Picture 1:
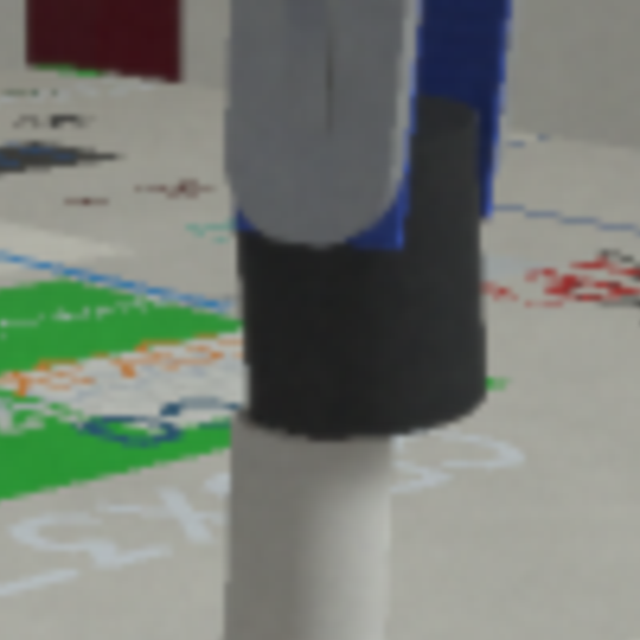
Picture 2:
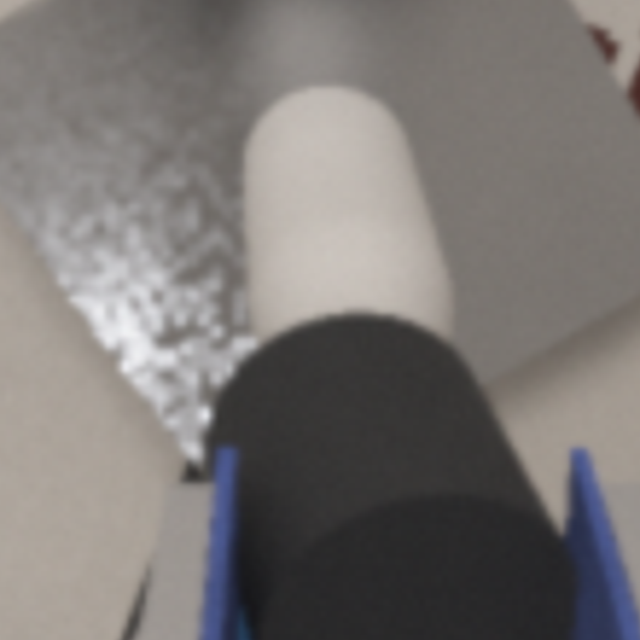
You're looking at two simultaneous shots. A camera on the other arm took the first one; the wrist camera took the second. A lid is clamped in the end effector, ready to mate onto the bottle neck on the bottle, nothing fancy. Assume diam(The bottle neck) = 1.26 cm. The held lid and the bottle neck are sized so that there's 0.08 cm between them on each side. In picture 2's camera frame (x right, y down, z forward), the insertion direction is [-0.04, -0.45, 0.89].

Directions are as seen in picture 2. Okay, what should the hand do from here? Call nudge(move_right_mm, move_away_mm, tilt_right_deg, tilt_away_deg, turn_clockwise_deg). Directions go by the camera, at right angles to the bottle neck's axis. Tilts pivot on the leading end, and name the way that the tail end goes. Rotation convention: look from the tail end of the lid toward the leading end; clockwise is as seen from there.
nudge(1.8, 3.7, -7, -4, 0)
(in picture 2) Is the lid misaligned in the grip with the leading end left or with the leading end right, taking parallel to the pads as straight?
Left
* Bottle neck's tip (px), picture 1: [312, 416]
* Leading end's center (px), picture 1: [366, 398]
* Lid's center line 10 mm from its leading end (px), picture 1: [359, 276]
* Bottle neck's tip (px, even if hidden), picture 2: [379, 477]
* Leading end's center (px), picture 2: [345, 440]
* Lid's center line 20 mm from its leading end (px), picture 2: [415, 616]
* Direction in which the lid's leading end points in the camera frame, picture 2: [-0.17, -0.50, 0.85]
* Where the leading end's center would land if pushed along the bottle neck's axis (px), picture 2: [344, 430]
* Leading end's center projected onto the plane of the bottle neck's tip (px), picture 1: [365, 416]
